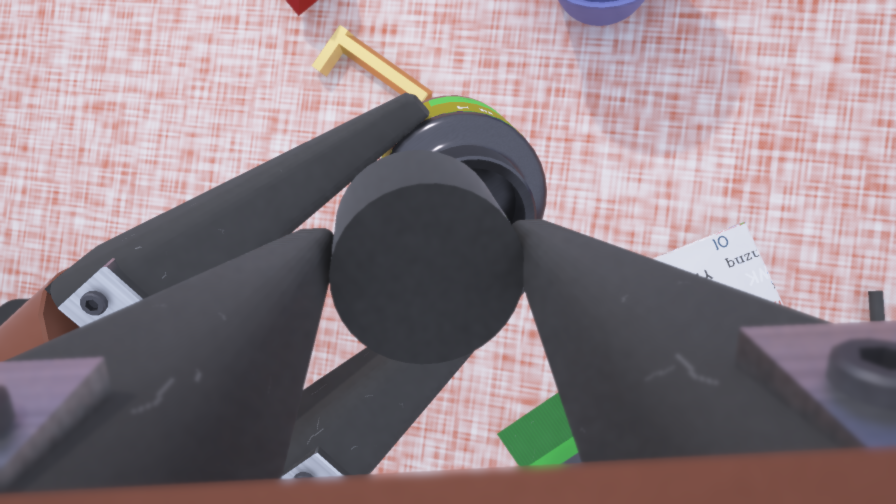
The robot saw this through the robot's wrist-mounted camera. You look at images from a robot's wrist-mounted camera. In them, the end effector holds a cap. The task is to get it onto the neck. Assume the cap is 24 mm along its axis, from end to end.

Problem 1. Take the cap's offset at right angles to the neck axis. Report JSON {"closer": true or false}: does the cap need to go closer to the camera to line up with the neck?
{"closer": false}
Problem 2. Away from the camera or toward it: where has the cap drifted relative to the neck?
Toward it
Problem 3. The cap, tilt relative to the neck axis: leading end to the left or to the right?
Left
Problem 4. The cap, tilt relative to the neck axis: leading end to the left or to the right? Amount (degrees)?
Left, 2 degrees
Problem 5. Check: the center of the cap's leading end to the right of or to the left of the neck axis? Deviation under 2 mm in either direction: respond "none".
Left
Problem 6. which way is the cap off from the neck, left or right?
left
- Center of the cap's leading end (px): (417, 229)
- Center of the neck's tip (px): (472, 221)
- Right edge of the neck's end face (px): (533, 204)
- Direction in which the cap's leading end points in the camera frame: [-0.12, -0.36, 0.93]
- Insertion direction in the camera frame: [-0.08, -0.34, 0.94]
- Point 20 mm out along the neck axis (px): (486, 254)
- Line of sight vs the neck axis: 19 degrees
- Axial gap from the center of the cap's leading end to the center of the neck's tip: 9 mm
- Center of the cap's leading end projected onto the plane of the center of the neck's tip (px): (415, 216)
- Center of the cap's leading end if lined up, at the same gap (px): (478, 234)
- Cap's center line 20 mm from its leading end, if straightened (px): (422, 267)
